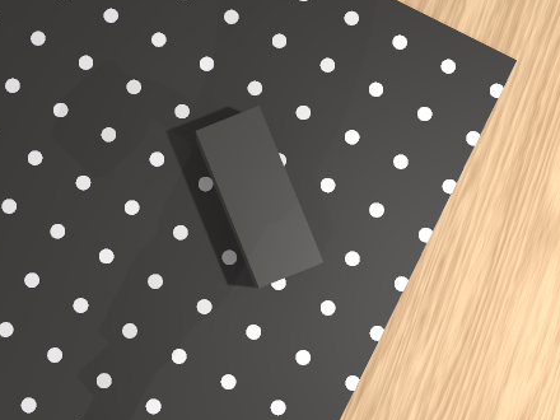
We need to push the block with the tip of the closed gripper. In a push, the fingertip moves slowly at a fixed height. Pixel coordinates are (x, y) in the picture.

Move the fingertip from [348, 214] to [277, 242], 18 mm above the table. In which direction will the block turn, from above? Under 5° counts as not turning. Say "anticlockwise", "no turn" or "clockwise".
clockwise
